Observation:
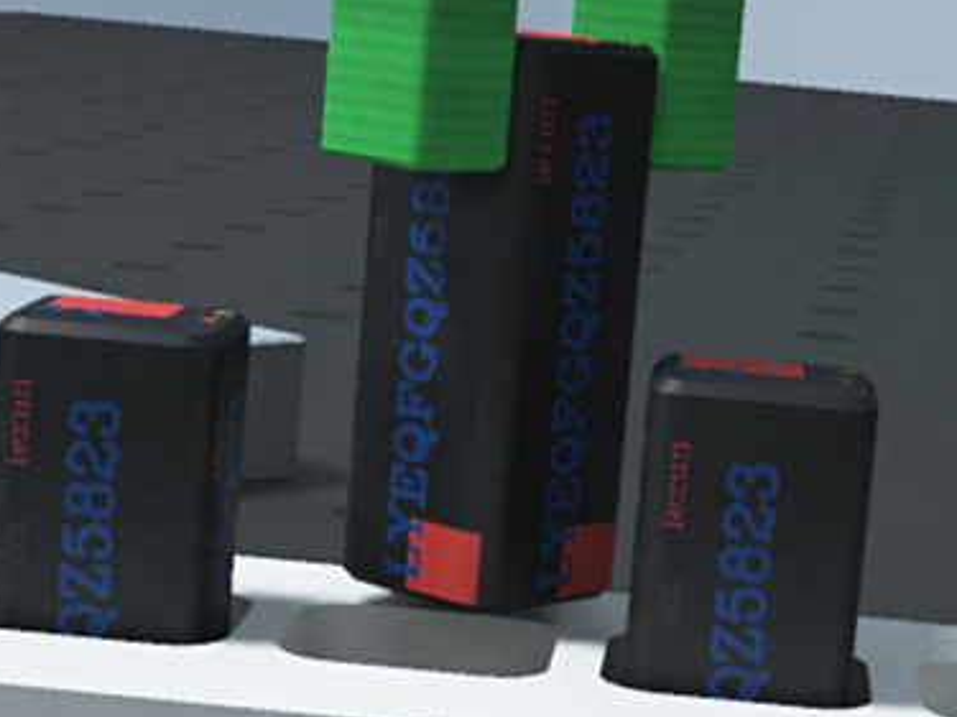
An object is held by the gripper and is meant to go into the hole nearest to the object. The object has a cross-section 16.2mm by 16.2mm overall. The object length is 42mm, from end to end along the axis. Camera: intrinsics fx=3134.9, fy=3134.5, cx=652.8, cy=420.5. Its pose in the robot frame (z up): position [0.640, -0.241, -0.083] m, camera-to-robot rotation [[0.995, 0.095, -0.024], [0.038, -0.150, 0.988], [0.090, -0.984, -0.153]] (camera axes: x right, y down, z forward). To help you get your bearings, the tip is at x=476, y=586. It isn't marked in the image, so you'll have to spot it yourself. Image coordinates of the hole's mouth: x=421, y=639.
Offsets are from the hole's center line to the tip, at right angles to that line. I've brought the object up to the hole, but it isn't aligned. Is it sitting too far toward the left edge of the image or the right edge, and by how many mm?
The right edge, 3.7 mm
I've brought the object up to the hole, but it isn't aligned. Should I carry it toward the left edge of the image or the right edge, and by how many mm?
The left edge, 3.7 mm
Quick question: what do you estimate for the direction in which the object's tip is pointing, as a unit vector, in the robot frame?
[0.00, 0.00, -1.00]
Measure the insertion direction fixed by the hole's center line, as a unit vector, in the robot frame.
[0.00, 0.00, -1.00]
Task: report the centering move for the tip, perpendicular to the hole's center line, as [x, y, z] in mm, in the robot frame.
[-2.7, -12.1, 0.0]
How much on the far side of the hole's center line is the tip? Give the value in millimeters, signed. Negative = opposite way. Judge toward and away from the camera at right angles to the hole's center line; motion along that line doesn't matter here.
11.8
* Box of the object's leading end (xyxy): [341, 558, 610, 616]
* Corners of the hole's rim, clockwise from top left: x=308, y=598, x=563, y=623, x=545, y=683, x=267, y=656
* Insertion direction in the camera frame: [-0.09, 0.98, 0.15]
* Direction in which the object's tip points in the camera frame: [-0.09, 0.98, 0.15]
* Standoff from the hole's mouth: 1.7 mm
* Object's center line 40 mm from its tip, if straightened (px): x=520, y=59
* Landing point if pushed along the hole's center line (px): x=474, y=607
